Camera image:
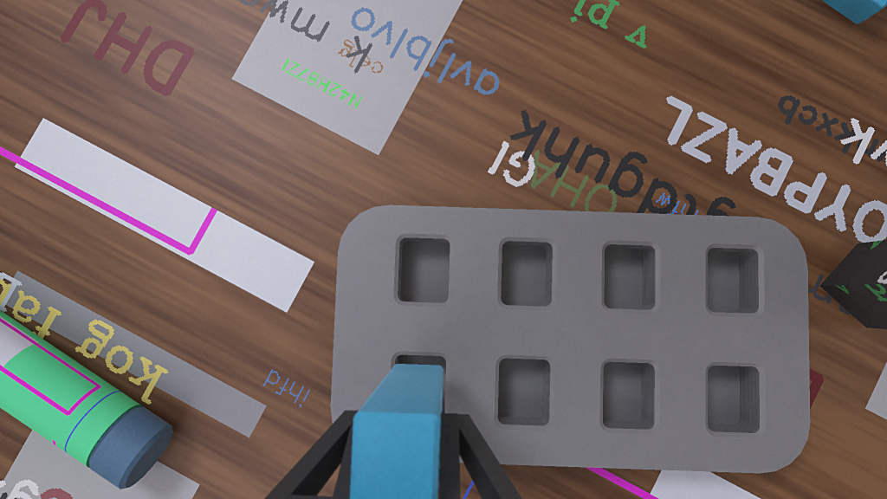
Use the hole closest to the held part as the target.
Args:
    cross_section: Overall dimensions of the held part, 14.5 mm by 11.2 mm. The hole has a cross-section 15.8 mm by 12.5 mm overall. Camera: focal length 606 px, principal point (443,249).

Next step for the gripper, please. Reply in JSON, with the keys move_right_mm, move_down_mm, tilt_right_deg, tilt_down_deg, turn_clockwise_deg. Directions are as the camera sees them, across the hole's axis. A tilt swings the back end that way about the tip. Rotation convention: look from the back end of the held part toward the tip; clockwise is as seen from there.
{"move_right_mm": 0.0, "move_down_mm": -0.1, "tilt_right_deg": 0, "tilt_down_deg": 0, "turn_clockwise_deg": 0}
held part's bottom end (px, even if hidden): (417,397)
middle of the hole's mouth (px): (419,388)
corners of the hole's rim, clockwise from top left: (395,354), (446,356), (444,423), (392,421)
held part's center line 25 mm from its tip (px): (410,419)
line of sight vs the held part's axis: 9.6°
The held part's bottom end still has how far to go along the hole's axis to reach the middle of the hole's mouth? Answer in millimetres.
Can't tell exactly from nearly end-on: probably 0 to 15 mm. A side view would help.
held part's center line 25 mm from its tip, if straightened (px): (411,419)
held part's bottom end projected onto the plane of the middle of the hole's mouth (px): (419,389)
